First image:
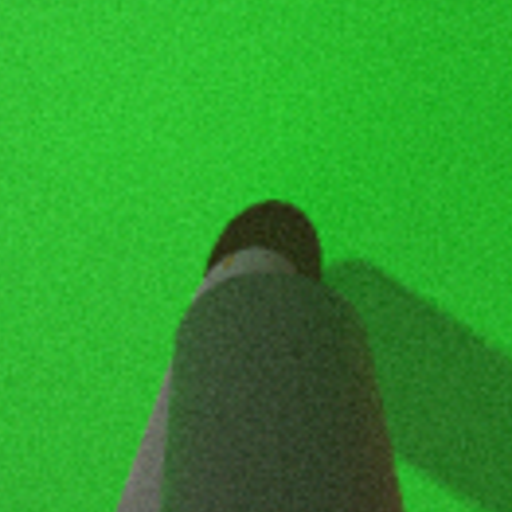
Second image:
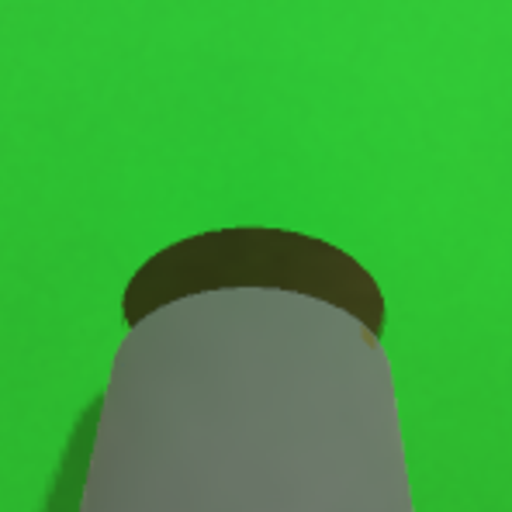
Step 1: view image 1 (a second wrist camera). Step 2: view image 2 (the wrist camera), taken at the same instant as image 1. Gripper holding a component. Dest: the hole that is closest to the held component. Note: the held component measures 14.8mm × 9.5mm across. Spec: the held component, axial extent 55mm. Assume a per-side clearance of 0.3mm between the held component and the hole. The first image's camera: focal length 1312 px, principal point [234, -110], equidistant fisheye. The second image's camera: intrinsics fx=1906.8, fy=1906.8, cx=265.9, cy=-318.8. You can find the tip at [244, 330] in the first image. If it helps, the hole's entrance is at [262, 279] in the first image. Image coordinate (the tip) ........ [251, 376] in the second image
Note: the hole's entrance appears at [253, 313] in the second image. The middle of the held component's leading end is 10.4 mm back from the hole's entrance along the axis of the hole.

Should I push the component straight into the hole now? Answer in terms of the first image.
Yes. It's lined up and straight, so push it straight in.
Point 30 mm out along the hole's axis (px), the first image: [215, 457]
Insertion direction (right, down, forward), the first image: [0.12, -0.12, 0.99]
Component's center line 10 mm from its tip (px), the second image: [248, 458]
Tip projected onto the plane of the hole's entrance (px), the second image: [253, 308]
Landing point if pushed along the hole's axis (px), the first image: [258, 279]
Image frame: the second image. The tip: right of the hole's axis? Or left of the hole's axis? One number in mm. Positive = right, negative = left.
0.0
